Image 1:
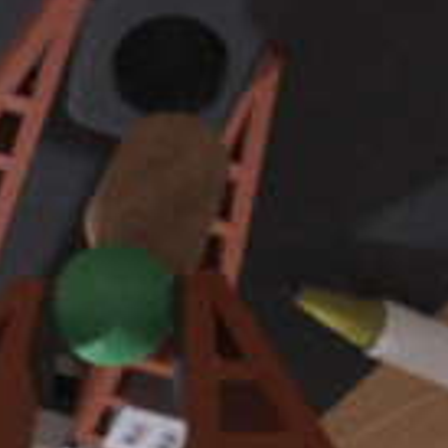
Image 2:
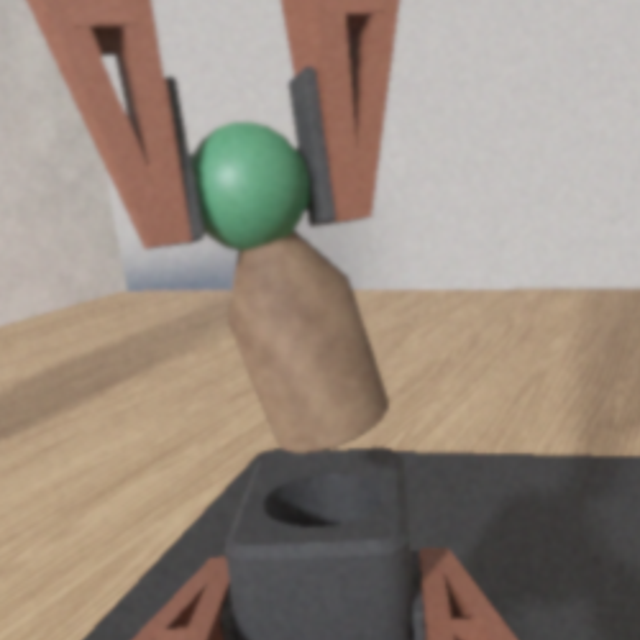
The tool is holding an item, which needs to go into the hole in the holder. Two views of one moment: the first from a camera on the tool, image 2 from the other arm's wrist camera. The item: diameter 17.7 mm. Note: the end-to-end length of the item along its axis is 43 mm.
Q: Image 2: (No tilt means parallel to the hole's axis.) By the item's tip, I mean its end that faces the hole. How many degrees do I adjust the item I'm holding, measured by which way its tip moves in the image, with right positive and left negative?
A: -14°

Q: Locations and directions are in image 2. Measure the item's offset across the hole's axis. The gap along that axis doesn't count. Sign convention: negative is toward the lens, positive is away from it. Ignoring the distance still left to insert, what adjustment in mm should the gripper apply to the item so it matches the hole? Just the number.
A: 7

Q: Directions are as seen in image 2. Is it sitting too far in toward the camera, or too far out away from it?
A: Too far in toward the camera

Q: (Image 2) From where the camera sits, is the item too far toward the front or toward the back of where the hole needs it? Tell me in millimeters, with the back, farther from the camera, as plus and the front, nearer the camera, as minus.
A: -7 mm

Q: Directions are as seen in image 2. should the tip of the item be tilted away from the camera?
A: no

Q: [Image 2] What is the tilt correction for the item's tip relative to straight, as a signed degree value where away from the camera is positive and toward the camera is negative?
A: -4°

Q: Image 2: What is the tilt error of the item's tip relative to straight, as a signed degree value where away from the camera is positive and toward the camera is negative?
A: +4°

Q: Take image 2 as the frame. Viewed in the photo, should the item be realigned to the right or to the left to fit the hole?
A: Left

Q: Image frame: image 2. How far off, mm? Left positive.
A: -3 mm

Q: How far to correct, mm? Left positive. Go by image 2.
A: 3 mm
